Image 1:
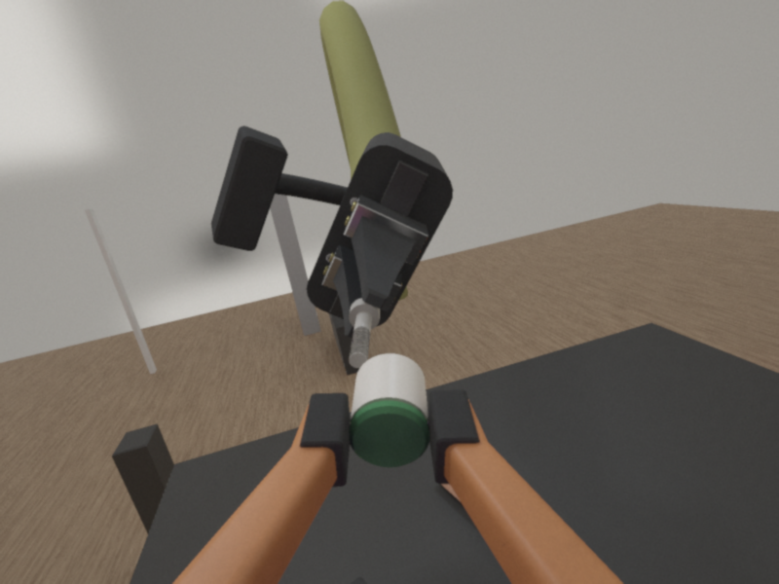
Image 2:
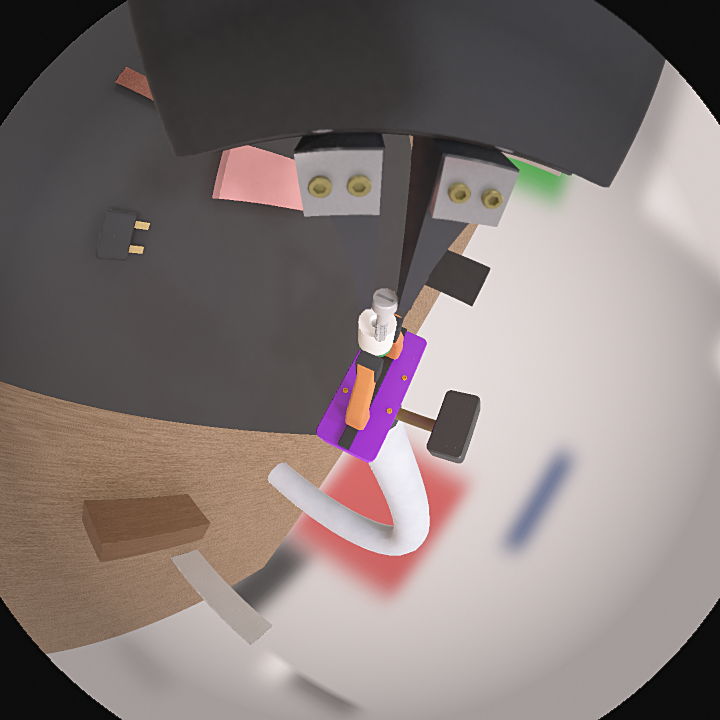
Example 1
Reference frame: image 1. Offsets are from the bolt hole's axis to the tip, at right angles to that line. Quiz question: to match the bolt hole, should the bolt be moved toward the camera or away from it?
Away from it

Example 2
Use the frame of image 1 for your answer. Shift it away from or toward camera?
Away

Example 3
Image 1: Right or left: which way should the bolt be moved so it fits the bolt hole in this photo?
right

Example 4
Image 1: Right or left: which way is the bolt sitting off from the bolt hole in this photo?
left
